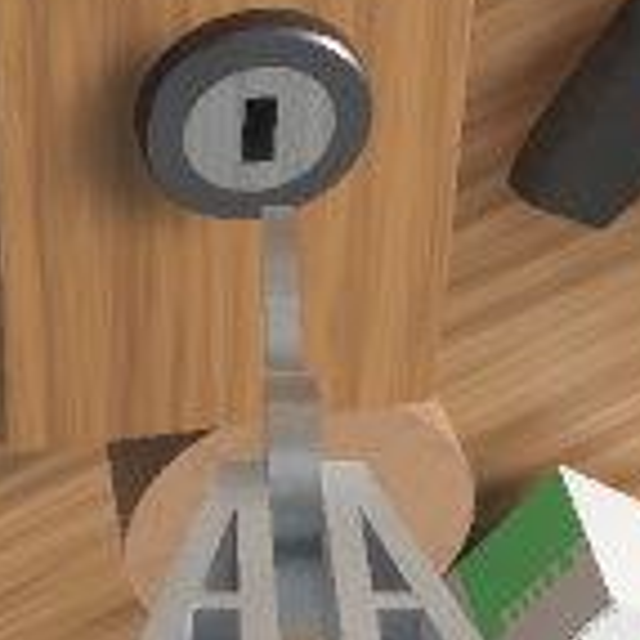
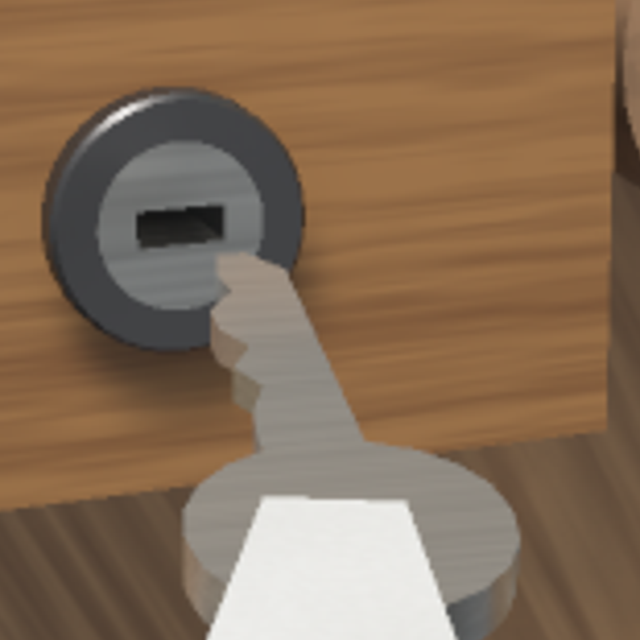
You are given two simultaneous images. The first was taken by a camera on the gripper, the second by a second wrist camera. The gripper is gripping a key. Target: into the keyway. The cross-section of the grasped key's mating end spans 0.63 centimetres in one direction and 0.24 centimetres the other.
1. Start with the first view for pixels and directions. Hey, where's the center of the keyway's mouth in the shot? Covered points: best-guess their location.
[259, 129]
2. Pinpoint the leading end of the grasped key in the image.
[277, 216]
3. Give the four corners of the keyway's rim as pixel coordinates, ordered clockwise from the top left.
[243, 98], [277, 94], [274, 160], [241, 164]
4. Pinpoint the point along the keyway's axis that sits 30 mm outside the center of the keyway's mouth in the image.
[344, 383]
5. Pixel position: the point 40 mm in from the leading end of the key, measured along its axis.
[291, 548]
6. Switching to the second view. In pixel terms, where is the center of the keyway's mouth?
[181, 226]
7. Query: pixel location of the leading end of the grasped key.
[230, 269]
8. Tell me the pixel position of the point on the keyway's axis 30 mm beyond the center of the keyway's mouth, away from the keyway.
[317, 339]
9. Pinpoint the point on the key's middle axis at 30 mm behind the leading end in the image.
[325, 491]
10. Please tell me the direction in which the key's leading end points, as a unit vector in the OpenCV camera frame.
[-0.23, -0.52, 0.82]
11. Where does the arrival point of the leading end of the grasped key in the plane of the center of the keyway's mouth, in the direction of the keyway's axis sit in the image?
[189, 235]
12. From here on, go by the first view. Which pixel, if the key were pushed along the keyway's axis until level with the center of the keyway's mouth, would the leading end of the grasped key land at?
[250, 136]
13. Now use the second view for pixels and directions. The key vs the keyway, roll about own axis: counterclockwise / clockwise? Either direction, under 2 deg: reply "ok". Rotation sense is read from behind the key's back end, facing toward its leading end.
ok
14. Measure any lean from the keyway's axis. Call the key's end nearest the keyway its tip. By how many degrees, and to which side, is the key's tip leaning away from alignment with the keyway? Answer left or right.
6 degrees, right
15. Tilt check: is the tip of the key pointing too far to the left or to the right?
right
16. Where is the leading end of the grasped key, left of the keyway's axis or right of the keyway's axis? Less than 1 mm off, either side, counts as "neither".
neither
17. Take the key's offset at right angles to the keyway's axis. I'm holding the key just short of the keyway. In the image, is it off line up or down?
down
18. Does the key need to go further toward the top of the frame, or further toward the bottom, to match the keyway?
Further toward the top
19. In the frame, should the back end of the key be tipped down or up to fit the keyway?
up
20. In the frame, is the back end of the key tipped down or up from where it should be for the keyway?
down
